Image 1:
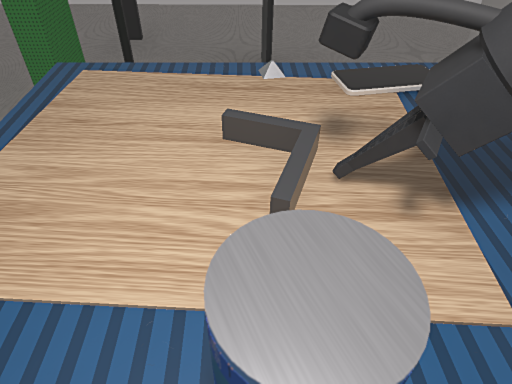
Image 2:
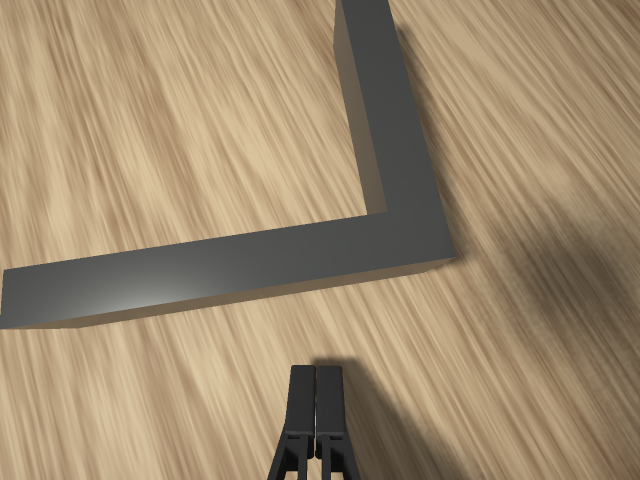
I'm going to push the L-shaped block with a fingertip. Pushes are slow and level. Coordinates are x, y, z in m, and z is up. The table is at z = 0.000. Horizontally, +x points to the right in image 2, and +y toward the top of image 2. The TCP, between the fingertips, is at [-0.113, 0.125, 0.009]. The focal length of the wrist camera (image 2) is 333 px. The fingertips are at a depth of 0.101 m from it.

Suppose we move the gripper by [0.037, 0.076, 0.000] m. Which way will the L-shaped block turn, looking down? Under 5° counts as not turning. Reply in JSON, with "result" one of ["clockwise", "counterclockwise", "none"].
{"result": "counterclockwise"}
